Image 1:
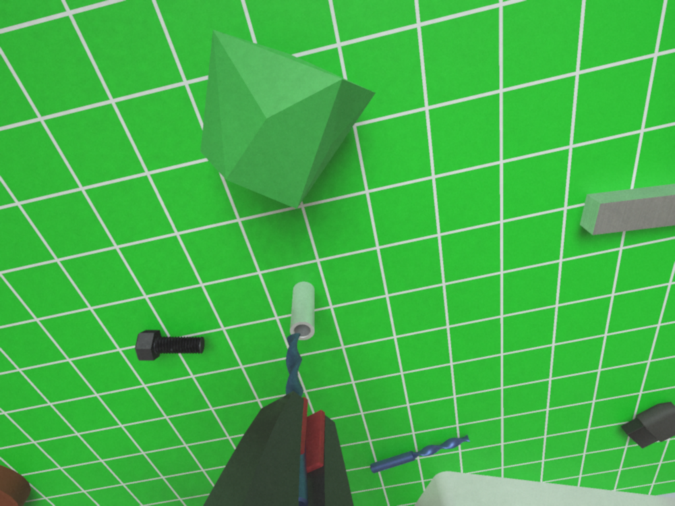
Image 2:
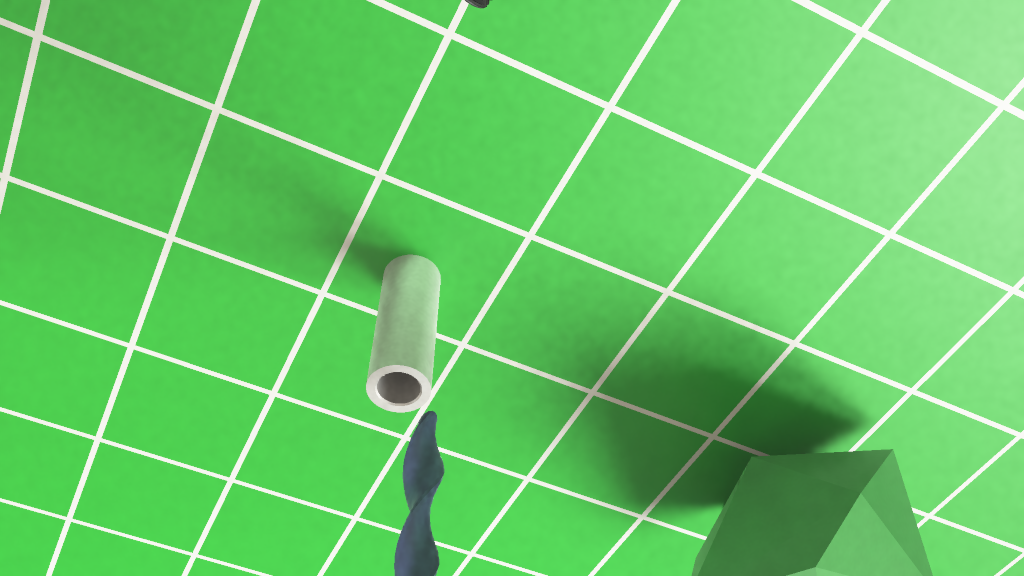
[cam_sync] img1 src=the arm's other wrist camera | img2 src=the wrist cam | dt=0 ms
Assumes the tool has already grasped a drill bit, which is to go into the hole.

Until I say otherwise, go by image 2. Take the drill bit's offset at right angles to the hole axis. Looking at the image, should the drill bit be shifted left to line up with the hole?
Yes
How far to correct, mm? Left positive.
4.5 mm
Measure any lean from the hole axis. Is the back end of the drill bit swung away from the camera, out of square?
Yes
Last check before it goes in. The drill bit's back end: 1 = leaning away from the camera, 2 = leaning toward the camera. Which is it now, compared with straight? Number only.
1
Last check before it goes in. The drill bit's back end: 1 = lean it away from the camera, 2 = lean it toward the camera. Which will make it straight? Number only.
2
